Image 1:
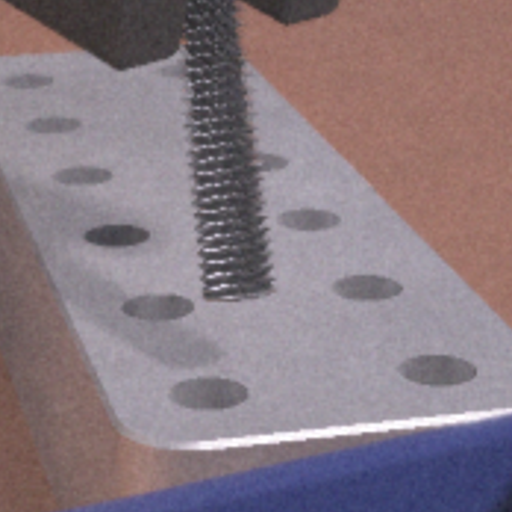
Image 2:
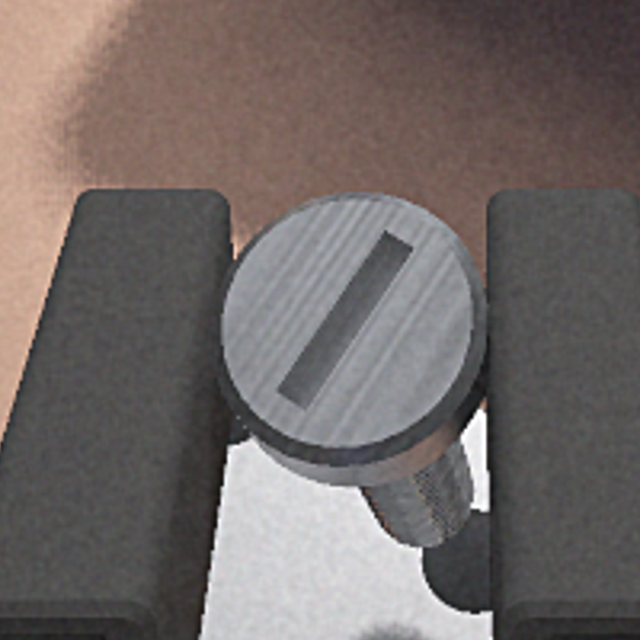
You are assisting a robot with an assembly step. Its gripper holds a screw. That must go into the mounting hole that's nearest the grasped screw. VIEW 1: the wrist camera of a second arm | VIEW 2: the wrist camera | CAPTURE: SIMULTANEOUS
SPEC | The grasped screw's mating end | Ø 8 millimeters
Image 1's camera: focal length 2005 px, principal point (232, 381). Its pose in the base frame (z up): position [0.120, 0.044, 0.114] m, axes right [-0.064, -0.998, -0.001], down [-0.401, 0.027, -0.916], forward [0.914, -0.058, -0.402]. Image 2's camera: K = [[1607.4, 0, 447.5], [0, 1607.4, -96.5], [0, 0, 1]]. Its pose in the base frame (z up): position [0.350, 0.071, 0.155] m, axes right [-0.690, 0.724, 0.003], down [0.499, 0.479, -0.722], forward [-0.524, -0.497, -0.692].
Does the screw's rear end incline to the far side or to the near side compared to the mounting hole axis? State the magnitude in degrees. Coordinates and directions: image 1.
Far side, 13°

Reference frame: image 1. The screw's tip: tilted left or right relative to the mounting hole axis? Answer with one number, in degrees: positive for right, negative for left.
6

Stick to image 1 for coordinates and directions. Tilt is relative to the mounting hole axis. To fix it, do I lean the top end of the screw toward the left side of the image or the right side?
Right side

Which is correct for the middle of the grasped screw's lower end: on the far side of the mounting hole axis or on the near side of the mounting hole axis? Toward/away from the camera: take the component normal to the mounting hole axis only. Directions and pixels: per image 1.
Far side
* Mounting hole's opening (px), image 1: (208, 393)
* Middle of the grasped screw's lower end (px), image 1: (239, 296)
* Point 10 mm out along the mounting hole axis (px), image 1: (207, 302)
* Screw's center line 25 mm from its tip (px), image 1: (212, 48)
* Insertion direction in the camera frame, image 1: [0.00, 0.92, 0.40]
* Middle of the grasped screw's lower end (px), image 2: (422, 494)
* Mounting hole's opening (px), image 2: (474, 560)
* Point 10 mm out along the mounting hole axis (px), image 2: (476, 501)
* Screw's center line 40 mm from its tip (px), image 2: (347, 320)
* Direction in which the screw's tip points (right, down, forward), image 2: [0.09, 0.54, 0.84]
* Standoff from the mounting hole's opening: 9.7 mm
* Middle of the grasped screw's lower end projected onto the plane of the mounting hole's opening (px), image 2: (423, 551)
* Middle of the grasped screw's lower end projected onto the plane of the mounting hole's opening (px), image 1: (239, 383)

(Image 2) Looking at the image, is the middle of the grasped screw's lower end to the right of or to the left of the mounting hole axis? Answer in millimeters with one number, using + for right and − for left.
-4.0

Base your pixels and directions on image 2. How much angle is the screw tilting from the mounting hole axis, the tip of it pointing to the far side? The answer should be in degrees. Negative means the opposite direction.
13

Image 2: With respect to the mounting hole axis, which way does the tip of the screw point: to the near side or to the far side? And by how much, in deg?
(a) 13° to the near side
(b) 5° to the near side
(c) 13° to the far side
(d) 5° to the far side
c

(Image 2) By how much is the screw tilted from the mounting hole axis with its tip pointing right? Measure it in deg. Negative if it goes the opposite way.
5

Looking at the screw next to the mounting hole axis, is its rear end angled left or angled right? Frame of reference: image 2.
Left
